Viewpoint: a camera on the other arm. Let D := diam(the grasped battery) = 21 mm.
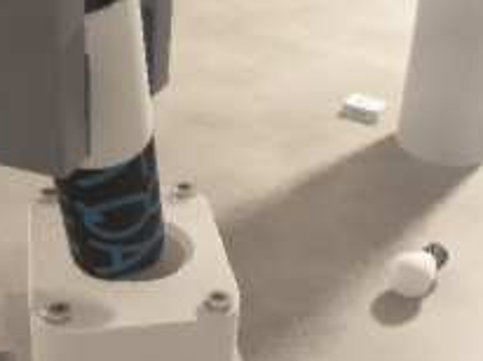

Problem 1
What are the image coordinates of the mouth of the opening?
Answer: [135, 247]
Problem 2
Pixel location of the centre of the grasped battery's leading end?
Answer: [117, 244]
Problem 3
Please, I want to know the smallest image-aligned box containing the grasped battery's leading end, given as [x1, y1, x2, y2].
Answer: [70, 208, 165, 282]
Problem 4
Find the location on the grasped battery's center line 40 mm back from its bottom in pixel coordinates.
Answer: [95, 112]
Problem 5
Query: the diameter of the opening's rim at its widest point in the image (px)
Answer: 102 px
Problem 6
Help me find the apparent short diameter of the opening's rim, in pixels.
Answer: 56 px
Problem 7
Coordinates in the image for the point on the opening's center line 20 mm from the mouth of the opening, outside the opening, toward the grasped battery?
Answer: [136, 172]
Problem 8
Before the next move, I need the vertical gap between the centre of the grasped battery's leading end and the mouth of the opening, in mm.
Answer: 6.7 mm
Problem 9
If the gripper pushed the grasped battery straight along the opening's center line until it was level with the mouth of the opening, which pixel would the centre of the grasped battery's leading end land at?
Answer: [117, 268]
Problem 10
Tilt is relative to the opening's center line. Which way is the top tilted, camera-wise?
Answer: Toward the camera.
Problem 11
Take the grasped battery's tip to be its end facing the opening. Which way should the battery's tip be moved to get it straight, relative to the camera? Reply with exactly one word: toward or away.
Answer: toward
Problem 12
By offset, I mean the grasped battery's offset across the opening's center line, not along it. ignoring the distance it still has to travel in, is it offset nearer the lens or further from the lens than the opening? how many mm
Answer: nearer the lens, 8.8 mm
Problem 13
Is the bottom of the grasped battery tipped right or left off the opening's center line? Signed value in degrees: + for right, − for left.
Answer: 6
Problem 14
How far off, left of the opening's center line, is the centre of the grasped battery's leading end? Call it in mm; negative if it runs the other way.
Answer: 3.9
